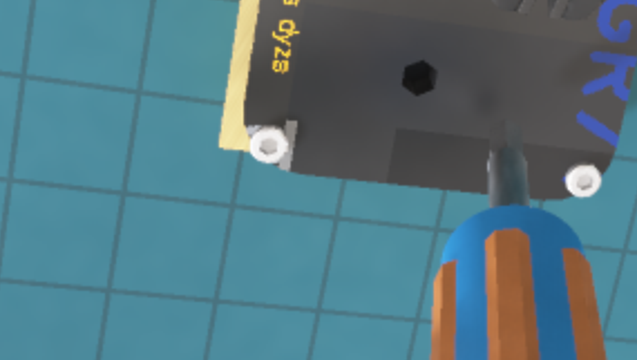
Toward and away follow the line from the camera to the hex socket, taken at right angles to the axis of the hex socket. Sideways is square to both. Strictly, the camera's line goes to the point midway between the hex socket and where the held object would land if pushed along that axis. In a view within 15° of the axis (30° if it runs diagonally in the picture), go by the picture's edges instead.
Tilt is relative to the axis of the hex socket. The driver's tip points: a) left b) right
b

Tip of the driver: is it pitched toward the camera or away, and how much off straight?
Toward, 5°

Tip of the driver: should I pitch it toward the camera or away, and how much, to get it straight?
Away, 5°

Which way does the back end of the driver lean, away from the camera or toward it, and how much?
Away from the camera, 5 degrees.

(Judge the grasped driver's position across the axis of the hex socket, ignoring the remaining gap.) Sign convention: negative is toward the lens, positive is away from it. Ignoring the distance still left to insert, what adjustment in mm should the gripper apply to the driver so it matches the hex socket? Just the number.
-13.4

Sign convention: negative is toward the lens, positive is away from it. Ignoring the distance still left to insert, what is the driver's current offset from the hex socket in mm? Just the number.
13.4

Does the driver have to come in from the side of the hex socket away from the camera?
Yes

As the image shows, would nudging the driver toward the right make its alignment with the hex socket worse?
Yes

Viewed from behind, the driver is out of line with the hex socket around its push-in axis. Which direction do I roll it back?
Clockwise

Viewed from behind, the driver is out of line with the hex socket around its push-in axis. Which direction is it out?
Counterclockwise
